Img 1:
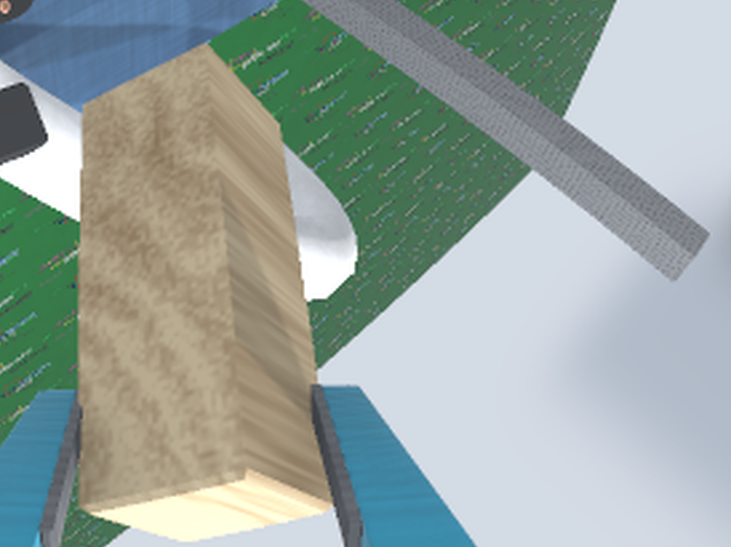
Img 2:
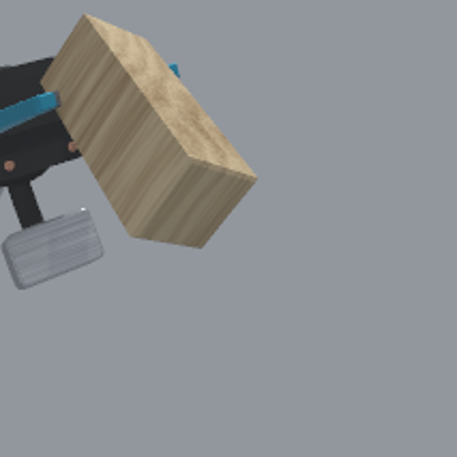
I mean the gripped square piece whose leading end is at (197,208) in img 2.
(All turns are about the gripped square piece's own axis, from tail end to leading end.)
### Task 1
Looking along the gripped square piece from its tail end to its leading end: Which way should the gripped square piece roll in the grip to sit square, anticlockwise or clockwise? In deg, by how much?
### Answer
clockwise, 32°
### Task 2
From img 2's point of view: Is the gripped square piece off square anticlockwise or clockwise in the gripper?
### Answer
clockwise
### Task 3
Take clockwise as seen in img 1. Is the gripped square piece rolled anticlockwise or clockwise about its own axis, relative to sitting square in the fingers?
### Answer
anticlockwise
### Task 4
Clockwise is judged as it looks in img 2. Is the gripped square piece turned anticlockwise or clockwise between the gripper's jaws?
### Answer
clockwise
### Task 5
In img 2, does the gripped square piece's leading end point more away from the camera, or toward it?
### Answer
toward
